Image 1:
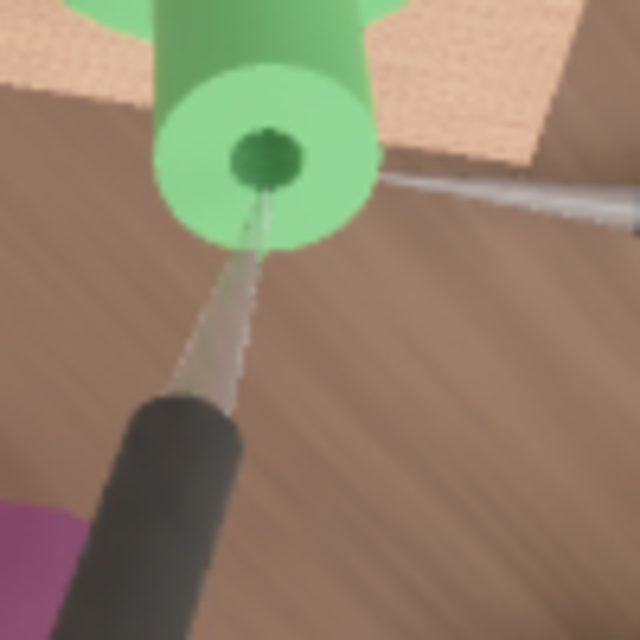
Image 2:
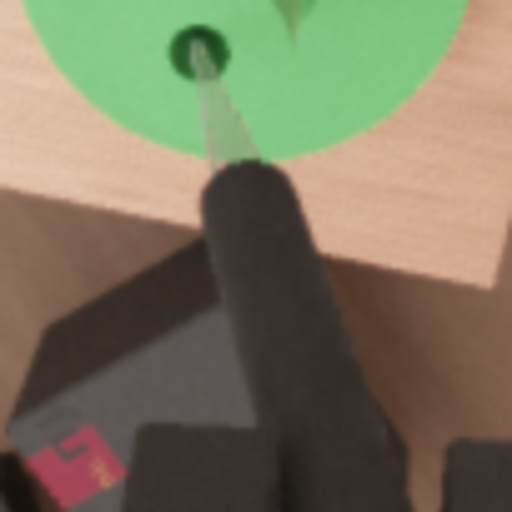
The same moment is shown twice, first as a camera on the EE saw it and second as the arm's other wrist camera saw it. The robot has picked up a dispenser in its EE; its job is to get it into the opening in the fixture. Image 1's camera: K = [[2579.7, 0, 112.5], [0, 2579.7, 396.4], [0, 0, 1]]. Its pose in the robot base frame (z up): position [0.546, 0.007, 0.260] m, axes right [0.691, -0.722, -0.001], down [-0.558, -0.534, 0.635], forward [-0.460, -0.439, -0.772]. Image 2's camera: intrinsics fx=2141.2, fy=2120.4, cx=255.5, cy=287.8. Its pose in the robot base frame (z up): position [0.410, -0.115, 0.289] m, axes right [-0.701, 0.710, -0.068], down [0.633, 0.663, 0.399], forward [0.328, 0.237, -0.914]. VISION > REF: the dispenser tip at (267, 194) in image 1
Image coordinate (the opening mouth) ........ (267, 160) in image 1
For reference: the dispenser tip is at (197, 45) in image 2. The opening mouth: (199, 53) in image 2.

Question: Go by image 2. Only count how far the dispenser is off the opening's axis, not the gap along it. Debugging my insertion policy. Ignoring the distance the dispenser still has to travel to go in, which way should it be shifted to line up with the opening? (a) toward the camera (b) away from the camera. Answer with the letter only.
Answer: b

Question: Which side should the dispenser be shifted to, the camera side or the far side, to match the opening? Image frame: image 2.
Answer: The far side, 1.5 mm.

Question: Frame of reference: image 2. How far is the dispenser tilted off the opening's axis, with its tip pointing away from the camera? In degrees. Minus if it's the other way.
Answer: -1

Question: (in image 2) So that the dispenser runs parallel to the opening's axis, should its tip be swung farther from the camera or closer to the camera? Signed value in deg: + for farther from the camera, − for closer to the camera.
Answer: 1

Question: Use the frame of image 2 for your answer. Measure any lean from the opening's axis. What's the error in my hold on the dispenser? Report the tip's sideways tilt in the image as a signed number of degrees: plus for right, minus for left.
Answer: -13°

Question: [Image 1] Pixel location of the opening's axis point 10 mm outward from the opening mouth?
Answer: (273, 232)

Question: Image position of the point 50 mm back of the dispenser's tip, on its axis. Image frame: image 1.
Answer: (141, 570)

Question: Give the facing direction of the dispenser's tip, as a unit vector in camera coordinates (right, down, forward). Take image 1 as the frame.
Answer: [0.21, -0.55, 0.81]

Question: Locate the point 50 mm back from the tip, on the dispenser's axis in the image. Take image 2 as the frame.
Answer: (274, 286)

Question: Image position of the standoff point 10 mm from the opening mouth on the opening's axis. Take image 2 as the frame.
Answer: (189, 85)

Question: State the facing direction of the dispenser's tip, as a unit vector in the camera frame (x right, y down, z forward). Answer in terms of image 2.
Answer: [-0.14, -0.48, 0.87]

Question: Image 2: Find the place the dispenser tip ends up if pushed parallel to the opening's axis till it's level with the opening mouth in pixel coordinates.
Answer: (199, 38)

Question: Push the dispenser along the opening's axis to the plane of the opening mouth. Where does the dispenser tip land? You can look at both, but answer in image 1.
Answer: (265, 176)
